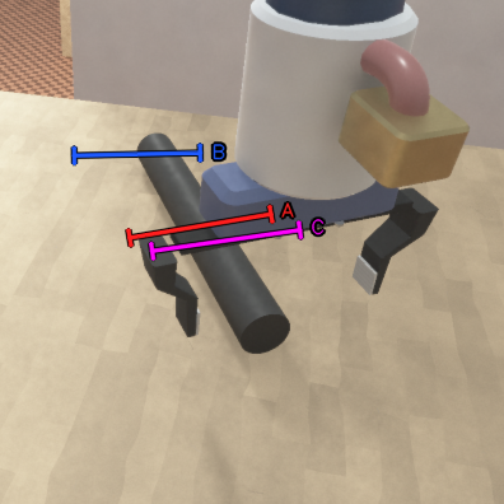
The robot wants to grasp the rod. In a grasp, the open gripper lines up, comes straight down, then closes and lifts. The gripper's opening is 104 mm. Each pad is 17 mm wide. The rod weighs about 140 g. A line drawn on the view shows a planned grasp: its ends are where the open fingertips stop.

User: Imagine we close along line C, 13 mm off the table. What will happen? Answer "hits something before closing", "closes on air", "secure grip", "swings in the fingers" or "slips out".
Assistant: secure grip
